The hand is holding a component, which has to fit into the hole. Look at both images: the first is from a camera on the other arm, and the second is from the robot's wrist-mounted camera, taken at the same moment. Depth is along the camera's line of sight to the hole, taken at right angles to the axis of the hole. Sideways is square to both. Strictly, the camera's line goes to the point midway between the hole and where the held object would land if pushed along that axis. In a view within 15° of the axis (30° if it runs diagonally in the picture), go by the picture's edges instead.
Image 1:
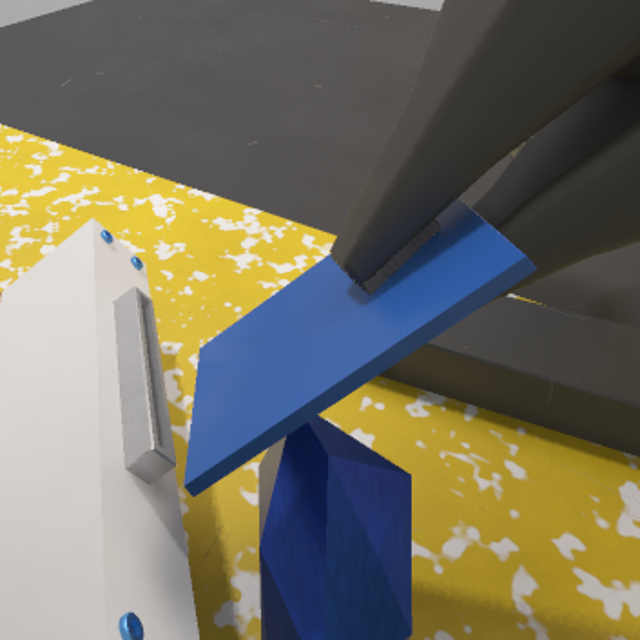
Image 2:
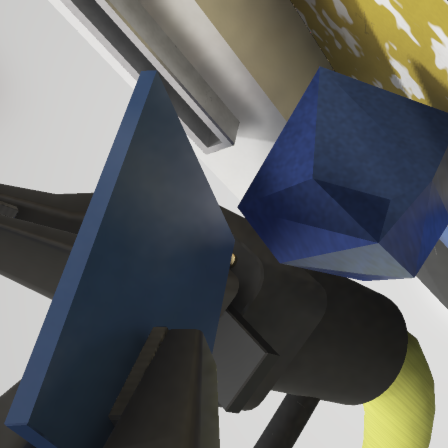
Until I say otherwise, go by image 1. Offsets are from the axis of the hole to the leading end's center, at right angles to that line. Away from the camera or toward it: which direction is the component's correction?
Away from the camera.
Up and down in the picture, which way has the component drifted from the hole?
Down
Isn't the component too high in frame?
No
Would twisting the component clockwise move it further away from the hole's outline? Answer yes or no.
Yes
